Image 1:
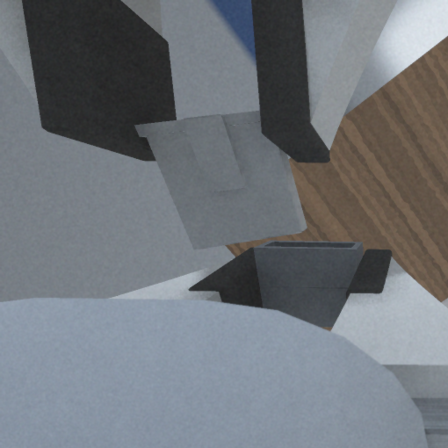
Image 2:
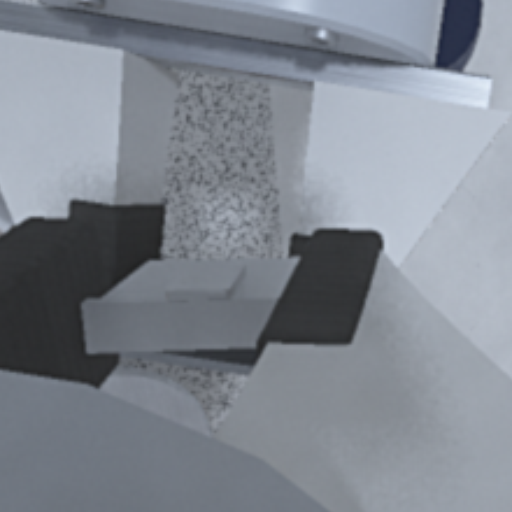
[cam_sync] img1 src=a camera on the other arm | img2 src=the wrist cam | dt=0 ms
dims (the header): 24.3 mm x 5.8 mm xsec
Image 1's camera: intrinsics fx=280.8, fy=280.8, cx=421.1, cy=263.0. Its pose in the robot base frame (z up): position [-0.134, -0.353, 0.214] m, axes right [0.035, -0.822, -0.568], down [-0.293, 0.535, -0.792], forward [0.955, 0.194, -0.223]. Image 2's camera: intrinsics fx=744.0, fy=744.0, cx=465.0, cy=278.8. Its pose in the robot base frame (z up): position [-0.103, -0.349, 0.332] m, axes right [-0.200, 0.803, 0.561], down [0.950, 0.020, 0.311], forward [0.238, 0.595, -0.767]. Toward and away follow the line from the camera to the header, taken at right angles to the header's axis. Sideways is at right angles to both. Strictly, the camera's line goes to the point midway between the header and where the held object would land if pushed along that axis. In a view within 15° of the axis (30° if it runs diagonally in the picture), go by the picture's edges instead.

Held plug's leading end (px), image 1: (253, 238)
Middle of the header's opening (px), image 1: (311, 244)
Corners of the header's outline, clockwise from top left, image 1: (263, 246), (273, 241), (355, 243), (351, 247)
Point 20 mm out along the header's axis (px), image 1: (304, 171)
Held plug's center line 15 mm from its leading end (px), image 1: (231, 173)
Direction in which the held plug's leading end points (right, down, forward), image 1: [0.14, 0.94, 0.33]
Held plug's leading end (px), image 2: (233, 276)
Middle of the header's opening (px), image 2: (182, 339)
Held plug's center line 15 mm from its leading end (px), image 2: (215, 301)
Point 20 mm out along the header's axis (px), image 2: (125, 386)
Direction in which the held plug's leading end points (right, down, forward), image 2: [-0.15, -0.23, 0.96]
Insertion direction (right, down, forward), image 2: [0.01, -0.24, 0.97]
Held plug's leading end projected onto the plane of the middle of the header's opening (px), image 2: (241, 269)
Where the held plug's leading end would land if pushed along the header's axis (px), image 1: (256, 256)
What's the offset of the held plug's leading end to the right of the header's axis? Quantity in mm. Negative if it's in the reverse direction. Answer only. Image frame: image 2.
10
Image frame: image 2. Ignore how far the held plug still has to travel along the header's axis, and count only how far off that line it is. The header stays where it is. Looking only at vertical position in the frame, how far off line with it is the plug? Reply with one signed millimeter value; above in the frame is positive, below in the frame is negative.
+11 mm
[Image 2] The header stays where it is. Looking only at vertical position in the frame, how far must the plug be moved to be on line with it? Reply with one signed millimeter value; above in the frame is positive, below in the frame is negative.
-11 mm
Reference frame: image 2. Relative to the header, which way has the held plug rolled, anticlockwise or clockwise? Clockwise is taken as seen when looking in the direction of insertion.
Anticlockwise
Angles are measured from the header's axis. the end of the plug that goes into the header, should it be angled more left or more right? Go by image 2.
right
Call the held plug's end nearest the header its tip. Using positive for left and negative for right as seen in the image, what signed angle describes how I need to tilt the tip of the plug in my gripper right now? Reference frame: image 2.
-9°
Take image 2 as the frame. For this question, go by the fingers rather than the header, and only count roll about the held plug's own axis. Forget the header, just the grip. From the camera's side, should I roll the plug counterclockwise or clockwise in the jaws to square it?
clockwise
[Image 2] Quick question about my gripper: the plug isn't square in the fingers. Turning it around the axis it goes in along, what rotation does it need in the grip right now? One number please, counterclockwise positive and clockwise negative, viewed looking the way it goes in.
-2°
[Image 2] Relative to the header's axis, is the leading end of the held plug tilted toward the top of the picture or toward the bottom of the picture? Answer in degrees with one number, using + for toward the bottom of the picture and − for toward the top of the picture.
1
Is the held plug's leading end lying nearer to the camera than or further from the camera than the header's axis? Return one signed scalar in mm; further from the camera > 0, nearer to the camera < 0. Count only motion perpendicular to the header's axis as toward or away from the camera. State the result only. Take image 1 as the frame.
-8
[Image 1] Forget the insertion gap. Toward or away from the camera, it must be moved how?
Away from the camera
